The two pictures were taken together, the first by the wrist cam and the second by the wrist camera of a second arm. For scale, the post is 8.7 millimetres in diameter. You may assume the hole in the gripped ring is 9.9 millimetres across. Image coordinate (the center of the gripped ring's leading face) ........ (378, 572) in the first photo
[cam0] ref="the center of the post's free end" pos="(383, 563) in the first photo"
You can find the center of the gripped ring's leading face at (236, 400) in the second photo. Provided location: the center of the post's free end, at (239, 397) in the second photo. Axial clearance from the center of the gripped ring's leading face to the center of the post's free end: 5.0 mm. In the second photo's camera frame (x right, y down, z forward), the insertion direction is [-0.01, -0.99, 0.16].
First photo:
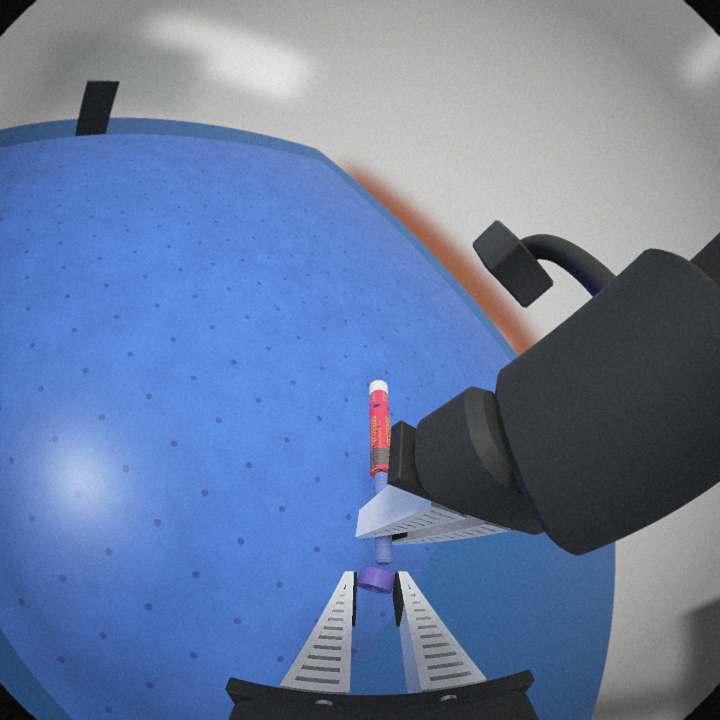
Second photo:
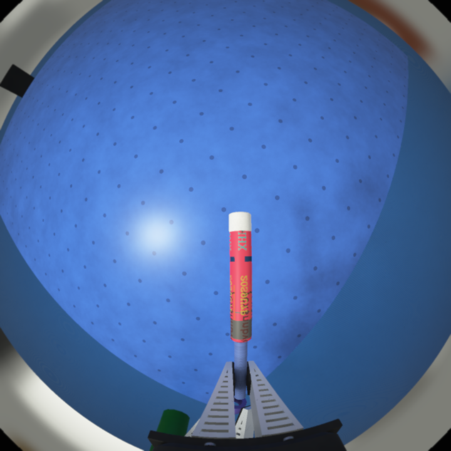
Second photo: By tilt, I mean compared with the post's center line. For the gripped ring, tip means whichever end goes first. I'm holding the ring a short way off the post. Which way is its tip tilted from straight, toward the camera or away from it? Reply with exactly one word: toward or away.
toward
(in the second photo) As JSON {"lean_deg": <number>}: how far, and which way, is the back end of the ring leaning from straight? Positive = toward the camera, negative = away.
{"lean_deg": -10}
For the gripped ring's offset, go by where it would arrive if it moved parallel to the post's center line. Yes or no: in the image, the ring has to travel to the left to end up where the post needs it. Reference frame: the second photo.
No
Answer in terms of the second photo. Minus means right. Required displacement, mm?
-2.8 mm
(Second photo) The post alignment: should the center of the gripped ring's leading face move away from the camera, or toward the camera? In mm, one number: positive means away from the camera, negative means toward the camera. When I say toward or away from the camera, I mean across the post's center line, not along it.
-0.7
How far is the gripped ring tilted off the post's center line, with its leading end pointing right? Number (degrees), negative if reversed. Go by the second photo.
+13
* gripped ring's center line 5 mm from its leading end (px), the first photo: (375, 581)
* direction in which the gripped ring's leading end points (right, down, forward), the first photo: [0.30, -0.55, 0.78]
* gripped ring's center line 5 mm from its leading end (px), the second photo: (234, 404)
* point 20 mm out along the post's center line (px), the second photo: (239, 412)
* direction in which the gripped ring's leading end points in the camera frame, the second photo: [0.20, -0.98, -0.04]
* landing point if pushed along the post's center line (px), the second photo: (236, 396)
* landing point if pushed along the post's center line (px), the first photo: (378, 563)
